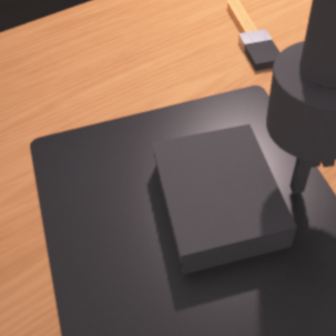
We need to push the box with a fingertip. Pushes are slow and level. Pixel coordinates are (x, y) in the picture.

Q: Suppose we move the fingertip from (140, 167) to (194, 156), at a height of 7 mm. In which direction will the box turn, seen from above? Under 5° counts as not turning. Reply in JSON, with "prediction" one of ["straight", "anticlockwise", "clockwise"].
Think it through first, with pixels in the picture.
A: In the picture, it goes mostly right.
The center of mass is at (219, 193). Projected to the push's height, it's at (219, 199).
The push's line passes above the center of mass.
Pushing right, above the center of mass, turns it clockwise.
Answer: {"prediction": "clockwise"}
